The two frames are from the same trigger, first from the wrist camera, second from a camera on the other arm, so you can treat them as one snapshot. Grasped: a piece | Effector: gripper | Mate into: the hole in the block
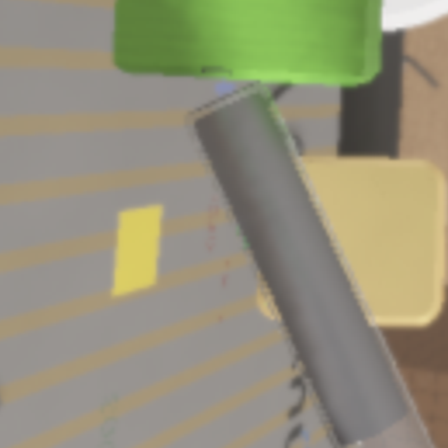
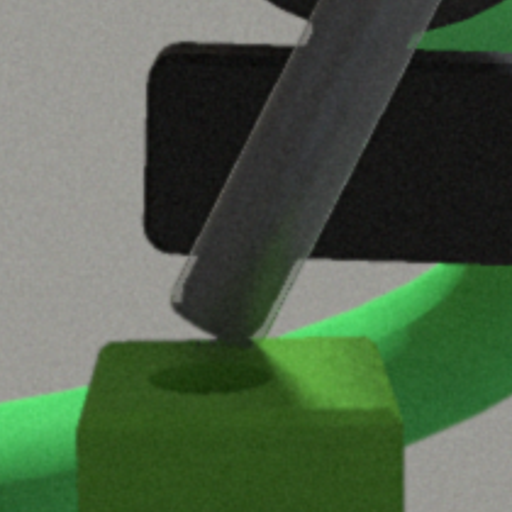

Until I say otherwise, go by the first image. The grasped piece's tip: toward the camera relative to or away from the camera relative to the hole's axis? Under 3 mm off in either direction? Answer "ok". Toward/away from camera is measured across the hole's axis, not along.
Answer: toward

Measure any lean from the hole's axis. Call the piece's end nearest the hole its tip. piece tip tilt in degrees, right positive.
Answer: -28

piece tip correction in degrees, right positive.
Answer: 28

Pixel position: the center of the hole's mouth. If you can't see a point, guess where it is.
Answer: (238, 75)

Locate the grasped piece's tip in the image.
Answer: (222, 98)

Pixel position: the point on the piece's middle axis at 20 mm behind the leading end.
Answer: (314, 296)

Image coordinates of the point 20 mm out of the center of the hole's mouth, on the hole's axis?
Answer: (226, 279)

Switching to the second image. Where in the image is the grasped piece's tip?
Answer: (212, 325)

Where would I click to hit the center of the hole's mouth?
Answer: (210, 377)

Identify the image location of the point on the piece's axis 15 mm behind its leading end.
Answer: (300, 154)

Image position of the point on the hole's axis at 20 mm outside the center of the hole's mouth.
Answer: (203, 106)

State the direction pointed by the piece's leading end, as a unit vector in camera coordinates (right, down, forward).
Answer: [-0.45, 0.89, 0.12]

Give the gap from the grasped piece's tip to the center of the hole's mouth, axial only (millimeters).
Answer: 1.9 mm

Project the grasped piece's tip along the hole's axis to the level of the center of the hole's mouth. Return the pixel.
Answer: (213, 348)

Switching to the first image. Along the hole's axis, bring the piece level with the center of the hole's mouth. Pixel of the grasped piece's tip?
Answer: (223, 77)

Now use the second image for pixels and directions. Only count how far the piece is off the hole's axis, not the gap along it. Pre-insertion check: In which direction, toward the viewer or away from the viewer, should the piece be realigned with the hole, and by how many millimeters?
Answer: Toward the viewer, 8.9 mm

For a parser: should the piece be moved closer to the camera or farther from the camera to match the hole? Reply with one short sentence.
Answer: It should be moved closer to the camera.
